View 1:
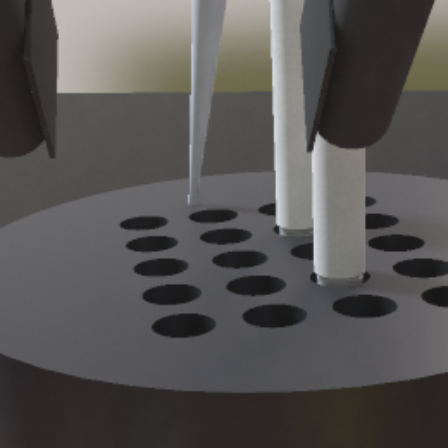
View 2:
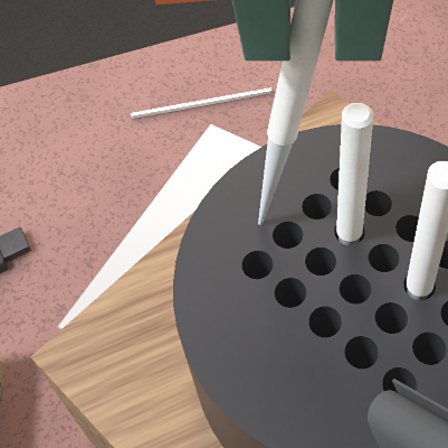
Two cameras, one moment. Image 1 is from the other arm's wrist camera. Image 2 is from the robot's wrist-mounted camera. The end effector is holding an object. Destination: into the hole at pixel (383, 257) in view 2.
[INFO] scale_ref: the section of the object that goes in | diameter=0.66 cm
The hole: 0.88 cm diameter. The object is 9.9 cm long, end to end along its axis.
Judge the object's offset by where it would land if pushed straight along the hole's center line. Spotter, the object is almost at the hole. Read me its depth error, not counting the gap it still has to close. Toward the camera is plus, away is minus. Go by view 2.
-10.2 mm

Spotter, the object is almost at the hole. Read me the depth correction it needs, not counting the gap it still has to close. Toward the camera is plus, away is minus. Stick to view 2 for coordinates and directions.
+10.2 mm

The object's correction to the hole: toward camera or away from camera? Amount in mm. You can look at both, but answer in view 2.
Toward camera, 10.2 mm.

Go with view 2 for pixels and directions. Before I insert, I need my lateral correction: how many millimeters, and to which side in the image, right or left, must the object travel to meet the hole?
35.3 mm, right

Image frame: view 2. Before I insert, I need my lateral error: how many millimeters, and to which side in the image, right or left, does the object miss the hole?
35.3 mm, left

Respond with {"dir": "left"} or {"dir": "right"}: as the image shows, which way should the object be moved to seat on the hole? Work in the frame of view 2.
{"dir": "right"}

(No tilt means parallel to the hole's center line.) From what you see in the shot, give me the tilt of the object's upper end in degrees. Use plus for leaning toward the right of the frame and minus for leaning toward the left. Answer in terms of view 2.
10°

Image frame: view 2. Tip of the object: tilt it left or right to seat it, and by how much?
Right by 10°

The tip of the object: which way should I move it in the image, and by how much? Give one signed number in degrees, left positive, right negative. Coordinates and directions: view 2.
-10°
